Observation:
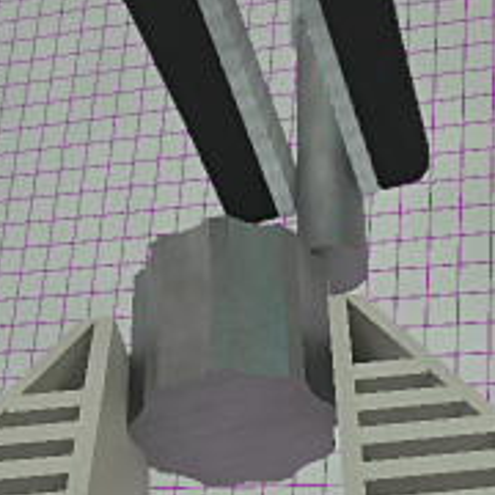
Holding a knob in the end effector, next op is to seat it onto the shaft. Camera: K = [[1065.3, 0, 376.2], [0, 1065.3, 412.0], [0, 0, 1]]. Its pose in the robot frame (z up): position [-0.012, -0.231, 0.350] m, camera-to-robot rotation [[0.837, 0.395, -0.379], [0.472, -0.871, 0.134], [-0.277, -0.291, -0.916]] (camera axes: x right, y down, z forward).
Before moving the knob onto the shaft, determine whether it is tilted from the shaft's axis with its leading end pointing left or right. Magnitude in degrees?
3 degrees left
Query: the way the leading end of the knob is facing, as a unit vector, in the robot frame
[-0.62, 0.75, -0.25]
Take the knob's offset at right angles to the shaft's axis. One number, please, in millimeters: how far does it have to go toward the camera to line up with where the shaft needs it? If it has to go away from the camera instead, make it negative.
+2 mm
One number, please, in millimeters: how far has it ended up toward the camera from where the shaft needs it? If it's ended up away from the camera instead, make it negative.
-2 mm
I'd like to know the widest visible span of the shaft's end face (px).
71
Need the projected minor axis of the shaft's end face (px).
51
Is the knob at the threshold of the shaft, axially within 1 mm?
yes
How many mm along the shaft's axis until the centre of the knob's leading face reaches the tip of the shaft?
1 mm
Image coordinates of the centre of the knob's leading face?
(232,283)
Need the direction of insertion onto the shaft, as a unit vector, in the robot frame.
[-0.58, 0.75, -0.31]
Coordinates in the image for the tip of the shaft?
(332,270)
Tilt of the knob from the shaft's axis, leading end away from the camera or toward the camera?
toward
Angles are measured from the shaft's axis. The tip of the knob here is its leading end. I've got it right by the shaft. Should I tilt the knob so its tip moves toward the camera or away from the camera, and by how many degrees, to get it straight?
Tip away from the camera, 3°
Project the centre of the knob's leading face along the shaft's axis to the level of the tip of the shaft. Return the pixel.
(233,278)
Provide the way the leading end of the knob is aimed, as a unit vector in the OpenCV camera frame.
[-0.09, -0.82, 0.56]
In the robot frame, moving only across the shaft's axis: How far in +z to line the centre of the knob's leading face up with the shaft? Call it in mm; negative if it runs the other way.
-3
